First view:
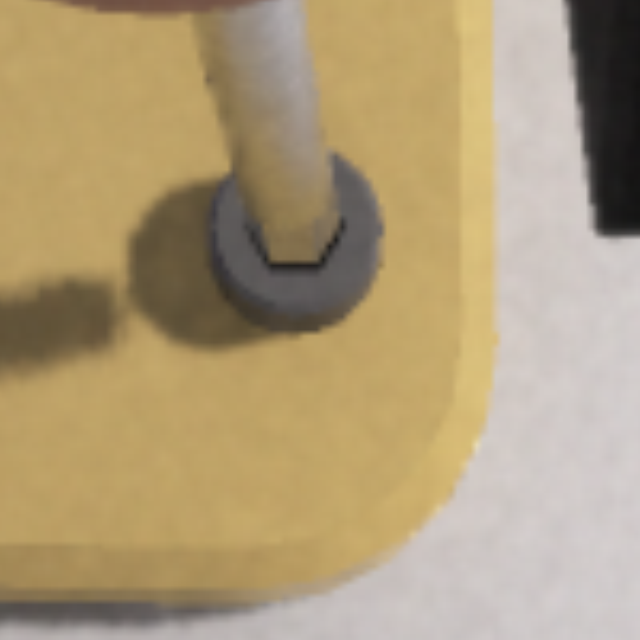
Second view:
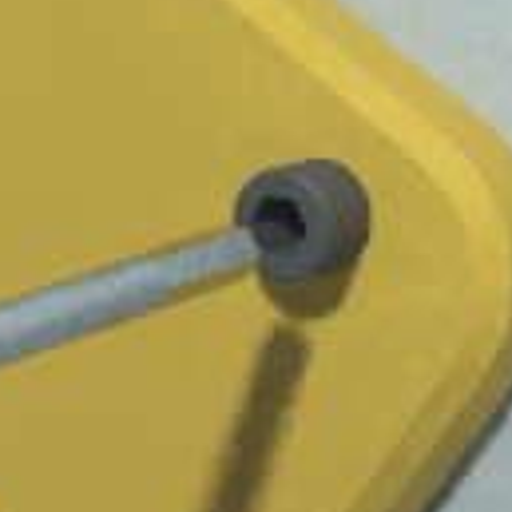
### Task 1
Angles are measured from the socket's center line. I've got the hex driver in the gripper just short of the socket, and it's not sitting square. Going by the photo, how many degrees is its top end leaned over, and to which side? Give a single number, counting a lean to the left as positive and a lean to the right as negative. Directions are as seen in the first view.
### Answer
3°
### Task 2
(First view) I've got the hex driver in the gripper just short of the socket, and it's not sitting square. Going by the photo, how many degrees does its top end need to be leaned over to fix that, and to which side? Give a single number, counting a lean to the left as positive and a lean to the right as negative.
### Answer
-3°
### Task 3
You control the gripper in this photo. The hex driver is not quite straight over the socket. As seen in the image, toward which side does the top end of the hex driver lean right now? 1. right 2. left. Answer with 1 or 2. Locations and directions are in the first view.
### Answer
2
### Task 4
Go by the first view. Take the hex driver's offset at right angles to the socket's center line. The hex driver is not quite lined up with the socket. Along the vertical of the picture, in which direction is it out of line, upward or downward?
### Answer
Downward
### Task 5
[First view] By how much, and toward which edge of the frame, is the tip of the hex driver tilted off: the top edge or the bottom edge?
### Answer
2° toward the top edge
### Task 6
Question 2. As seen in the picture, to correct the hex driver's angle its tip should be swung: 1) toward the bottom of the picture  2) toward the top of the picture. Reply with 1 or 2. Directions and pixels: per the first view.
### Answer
1
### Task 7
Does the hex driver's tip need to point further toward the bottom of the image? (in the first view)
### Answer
Yes
